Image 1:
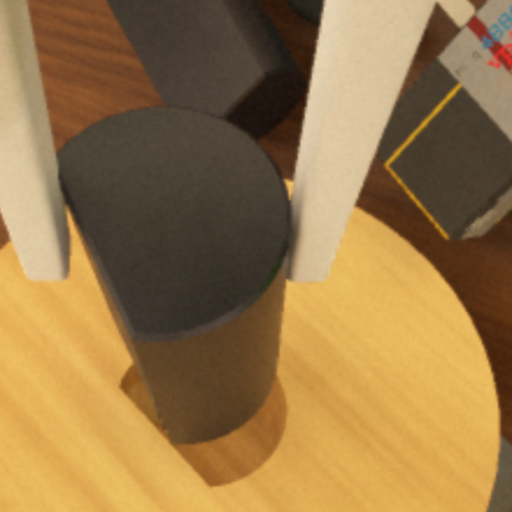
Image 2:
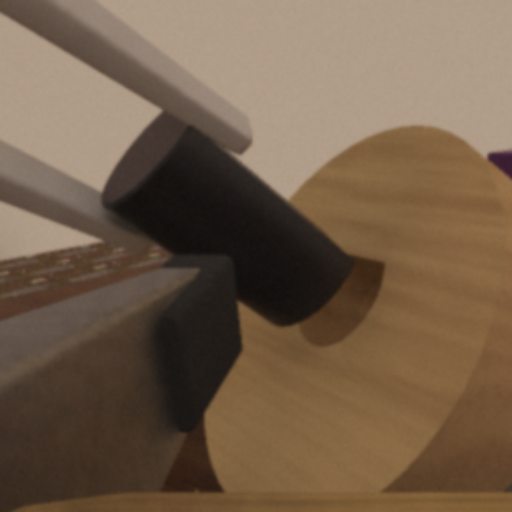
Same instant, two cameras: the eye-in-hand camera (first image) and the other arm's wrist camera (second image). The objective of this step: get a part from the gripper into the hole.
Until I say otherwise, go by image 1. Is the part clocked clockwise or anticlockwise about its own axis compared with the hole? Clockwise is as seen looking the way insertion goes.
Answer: clockwise
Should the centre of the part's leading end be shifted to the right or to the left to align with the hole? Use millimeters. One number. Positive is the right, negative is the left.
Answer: +3
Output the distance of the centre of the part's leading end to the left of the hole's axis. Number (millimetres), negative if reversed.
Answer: +3
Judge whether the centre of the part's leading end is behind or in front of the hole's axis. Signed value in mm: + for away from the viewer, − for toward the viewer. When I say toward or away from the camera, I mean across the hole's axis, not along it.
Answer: +4
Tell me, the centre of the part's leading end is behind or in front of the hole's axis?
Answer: behind
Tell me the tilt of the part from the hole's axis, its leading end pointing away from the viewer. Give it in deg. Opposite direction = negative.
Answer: +9
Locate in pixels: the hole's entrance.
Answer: [201, 406]
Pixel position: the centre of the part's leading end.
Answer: [187, 358]
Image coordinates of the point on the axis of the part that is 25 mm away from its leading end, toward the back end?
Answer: [176, 305]
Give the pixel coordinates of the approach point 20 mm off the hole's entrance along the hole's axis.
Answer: [204, 359]
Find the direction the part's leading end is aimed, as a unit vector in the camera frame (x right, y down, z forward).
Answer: [0.02, 0.30, 0.95]
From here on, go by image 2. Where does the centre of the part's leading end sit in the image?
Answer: [313, 272]
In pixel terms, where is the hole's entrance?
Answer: [339, 287]
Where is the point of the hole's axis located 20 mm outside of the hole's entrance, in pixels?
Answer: [286, 259]
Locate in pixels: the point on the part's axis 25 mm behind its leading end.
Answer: [244, 218]
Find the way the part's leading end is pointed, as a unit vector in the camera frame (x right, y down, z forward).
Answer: [0.60, 0.55, 0.58]
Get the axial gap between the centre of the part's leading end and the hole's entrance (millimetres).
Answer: 13
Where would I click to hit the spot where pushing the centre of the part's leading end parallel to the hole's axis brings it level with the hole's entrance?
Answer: [349, 291]
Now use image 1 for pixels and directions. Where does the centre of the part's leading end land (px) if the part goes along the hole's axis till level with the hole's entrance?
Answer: [186, 389]
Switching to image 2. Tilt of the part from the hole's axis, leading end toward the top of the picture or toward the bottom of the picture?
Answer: down
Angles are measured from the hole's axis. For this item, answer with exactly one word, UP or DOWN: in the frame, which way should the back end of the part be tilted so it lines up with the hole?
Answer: DOWN
